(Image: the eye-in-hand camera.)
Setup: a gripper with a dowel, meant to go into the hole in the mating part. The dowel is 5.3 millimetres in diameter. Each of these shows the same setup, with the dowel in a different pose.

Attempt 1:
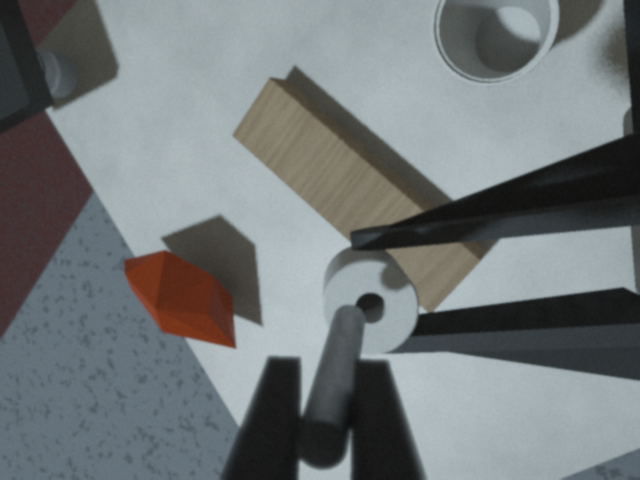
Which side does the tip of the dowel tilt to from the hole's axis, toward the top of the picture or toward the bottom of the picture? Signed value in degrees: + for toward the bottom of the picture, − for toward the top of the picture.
-4
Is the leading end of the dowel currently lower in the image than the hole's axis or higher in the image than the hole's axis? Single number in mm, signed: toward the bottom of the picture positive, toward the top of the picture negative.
-0.1
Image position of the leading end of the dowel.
[349, 320]

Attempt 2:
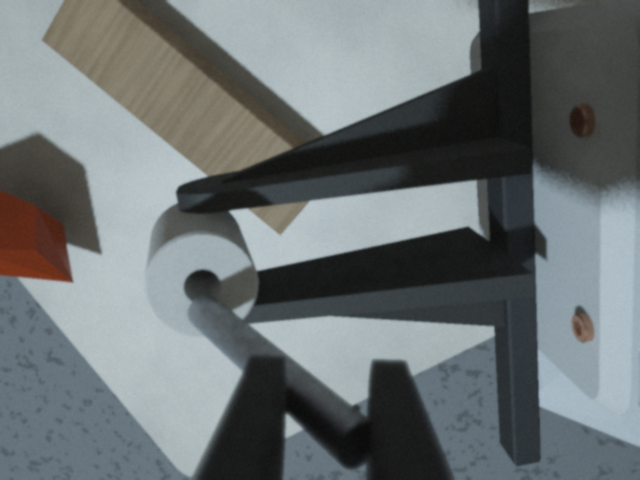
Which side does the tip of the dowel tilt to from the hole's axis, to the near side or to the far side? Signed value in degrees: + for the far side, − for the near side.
-2
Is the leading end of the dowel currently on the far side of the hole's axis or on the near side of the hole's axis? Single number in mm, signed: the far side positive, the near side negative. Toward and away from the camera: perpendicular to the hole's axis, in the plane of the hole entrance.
3.6
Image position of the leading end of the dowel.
[203, 311]

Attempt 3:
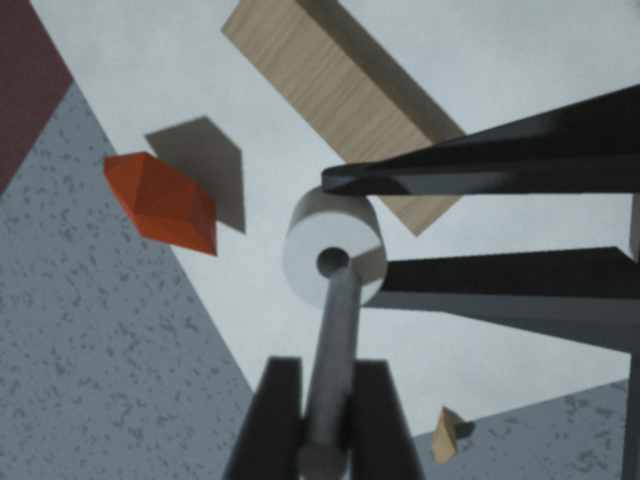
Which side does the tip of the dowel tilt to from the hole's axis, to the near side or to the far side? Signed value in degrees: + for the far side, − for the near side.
-7
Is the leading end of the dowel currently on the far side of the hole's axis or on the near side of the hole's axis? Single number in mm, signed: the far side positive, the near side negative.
2.6
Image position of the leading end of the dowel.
[345, 282]

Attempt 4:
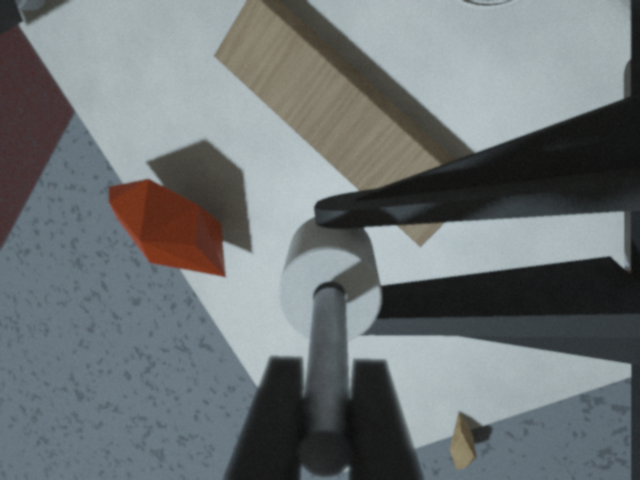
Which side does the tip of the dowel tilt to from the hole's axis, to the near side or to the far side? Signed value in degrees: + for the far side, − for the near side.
0
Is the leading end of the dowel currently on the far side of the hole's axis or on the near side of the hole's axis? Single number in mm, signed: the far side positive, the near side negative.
0.0
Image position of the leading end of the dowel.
[329, 303]
